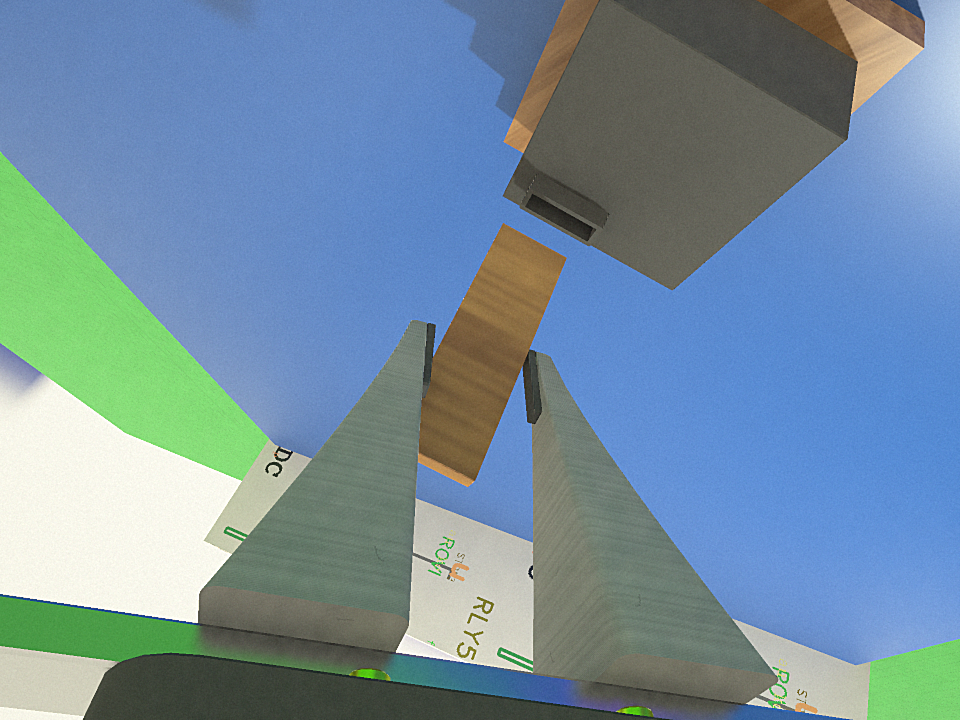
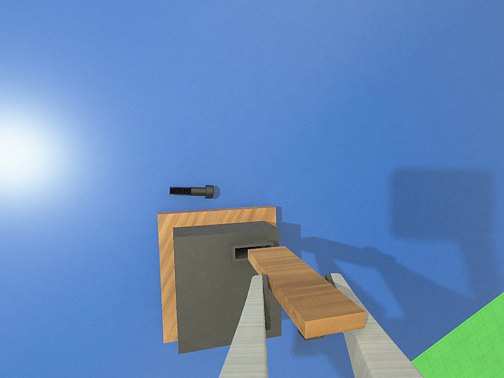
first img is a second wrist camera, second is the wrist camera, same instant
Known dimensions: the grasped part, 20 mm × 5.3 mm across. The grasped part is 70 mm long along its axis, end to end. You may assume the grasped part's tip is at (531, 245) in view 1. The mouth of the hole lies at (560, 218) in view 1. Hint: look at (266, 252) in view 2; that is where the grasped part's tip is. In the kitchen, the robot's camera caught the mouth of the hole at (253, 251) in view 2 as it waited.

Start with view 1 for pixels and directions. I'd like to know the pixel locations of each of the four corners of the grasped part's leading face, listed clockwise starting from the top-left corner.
(503, 222), (567, 257), (559, 268), (497, 234)

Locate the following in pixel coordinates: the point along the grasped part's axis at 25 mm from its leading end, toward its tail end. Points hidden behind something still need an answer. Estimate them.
(501, 311)

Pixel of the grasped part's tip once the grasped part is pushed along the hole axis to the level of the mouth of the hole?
(545, 216)

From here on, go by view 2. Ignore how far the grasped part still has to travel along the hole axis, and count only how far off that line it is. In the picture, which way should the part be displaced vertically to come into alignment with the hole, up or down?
Down

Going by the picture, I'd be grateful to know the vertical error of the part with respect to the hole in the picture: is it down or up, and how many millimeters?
Up, 2 mm

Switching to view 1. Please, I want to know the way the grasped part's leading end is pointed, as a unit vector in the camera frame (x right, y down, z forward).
[0.36, -0.77, 0.53]

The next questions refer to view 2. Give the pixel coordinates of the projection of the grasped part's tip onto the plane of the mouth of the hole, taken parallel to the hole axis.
(259, 247)

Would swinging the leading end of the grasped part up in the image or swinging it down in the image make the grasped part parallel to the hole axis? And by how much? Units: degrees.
4° down

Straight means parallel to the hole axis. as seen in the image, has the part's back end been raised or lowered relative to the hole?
it's been lowered.

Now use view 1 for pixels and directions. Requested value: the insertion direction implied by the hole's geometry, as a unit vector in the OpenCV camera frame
[0.38, -0.79, 0.47]

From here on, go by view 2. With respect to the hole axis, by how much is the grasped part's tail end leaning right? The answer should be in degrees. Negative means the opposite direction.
0

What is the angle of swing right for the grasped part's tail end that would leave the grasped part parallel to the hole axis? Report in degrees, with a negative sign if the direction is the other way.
0

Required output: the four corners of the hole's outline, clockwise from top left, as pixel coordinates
(235, 248), (271, 244), (271, 255), (235, 259)

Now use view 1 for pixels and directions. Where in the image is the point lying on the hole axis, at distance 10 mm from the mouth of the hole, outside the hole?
(548, 242)

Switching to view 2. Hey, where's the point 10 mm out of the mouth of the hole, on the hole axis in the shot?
(258, 256)

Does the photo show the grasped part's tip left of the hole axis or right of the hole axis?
Right

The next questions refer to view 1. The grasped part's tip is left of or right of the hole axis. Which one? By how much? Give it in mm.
4 mm left
